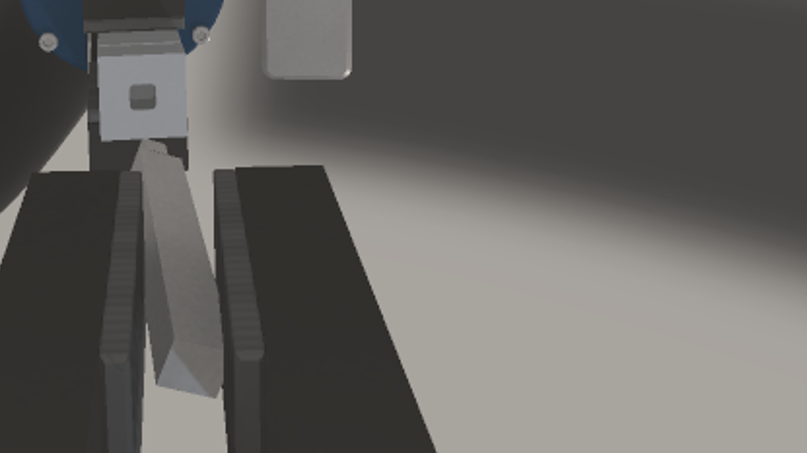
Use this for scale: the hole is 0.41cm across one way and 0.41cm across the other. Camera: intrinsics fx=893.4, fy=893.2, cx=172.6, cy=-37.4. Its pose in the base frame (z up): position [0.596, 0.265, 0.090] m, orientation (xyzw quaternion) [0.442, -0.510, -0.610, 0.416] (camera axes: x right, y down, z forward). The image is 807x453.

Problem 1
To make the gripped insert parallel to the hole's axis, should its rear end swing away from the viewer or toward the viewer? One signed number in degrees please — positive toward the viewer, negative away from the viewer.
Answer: +5
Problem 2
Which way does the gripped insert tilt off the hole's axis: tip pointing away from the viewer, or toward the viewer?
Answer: Toward
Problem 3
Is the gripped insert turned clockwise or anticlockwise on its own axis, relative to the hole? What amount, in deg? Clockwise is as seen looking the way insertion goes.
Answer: 21° clockwise
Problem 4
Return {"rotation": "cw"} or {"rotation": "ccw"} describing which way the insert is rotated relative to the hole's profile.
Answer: {"rotation": "cw"}
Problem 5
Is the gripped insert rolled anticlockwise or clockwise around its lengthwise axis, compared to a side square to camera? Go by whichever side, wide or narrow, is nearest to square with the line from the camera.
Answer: Clockwise
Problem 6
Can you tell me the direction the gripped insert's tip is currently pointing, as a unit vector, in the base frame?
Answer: [-0.91, 0.39, -0.15]
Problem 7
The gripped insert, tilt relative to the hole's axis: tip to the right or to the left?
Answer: Left
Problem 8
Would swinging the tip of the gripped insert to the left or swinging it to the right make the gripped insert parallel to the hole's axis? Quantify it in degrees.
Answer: 2° right
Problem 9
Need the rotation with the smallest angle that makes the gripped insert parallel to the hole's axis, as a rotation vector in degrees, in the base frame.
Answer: [1, 4, 3]
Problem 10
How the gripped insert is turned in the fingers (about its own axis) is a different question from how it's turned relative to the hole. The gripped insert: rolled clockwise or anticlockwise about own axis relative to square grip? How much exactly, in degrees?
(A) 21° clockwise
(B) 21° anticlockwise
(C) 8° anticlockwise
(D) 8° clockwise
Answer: A
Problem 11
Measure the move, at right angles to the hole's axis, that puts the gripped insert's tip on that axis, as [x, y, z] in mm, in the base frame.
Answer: [0.4, 0.5, -2.6]
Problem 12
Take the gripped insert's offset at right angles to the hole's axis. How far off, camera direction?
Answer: 3 mm too far from the camera.
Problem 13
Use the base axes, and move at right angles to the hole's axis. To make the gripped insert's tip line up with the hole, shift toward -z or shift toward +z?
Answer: -z
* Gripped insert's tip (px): (150, 152)
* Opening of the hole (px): (142, 97)
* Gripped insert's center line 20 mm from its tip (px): (166, 230)
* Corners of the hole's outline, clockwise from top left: (129, 85), (155, 83), (156, 109), (130, 110)
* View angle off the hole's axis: 18°
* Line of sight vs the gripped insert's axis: 27°
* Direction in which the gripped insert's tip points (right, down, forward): [-0.12, -0.25, 0.96]
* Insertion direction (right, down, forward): [-0.08, -0.17, 0.98]
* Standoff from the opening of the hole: 16 mm
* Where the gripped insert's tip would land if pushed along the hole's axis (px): (144, 113)
